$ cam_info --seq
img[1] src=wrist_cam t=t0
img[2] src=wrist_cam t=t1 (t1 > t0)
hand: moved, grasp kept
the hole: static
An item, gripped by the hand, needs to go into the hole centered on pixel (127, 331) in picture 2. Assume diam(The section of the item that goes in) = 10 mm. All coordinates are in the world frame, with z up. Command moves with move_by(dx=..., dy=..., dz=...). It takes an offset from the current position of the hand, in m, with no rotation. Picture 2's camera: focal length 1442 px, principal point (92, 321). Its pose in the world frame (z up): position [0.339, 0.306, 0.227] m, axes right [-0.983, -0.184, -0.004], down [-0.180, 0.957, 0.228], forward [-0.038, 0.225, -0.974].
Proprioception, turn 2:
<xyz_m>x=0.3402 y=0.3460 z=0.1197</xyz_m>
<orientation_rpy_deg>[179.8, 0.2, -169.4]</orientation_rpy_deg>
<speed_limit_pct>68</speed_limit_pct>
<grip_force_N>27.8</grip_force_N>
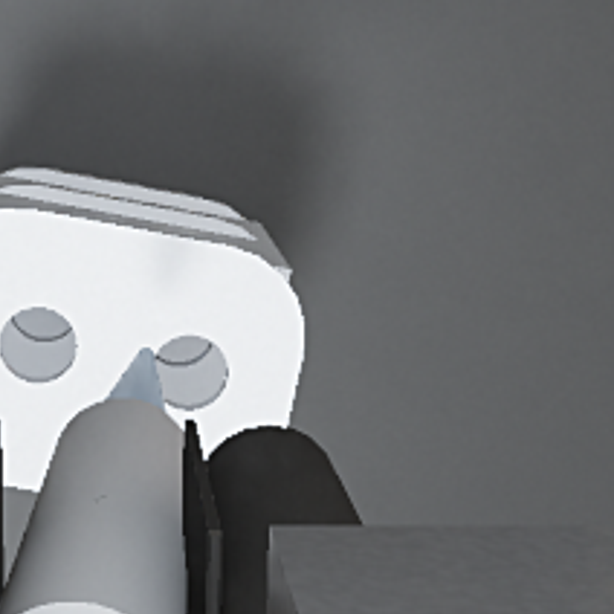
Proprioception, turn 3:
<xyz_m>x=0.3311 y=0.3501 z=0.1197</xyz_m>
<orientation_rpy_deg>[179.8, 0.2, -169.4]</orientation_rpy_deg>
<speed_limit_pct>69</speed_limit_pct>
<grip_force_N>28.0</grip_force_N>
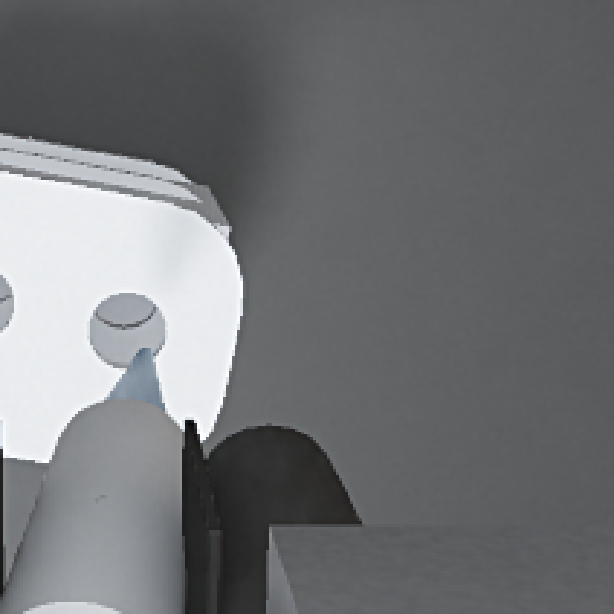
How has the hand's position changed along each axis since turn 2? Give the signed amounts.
x=-0.0091 y=0.0041 z=0.0000
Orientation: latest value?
[179.8, 0.2, -169.4]
